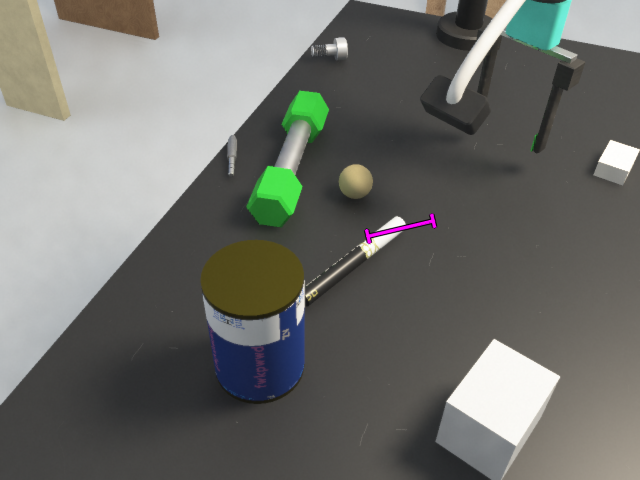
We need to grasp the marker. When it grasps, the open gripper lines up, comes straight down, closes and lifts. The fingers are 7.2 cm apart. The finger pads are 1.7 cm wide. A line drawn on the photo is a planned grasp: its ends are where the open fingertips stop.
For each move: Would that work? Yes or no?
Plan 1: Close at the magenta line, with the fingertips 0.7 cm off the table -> No
